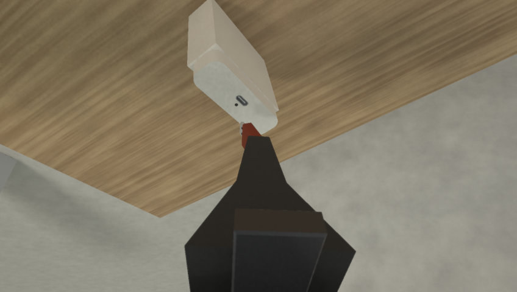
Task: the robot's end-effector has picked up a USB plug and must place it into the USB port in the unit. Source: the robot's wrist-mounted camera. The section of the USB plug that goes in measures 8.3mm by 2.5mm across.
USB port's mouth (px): (242, 100)
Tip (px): (241, 127)
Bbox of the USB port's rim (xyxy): [236, 95, 247, 105]
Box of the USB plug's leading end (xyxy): [239, 121, 243, 133]
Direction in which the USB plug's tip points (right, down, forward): [-0.40, -0.56, 0.73]
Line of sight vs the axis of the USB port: 39°
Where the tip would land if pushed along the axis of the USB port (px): (238, 108)

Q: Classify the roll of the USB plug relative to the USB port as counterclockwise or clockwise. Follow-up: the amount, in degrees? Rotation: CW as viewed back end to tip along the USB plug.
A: Clockwise, 43°

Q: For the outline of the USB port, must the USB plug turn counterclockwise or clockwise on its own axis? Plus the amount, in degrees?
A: Counterclockwise, 43°

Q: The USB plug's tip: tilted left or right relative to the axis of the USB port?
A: Left

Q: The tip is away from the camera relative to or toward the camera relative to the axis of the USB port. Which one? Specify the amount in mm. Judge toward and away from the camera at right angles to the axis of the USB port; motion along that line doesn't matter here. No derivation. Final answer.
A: Away, 5.7 mm

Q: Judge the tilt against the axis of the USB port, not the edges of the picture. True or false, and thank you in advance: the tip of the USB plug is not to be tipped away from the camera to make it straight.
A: True

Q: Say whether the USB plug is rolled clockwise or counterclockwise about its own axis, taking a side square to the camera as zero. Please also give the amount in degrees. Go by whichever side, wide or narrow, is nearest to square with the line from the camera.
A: Clockwise, 32°

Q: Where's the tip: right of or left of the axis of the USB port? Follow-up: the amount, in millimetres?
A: Left, 2.7 mm

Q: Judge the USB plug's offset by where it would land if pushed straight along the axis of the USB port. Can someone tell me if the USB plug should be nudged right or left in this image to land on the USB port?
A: It should be nudged right.
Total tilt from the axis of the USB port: 19°
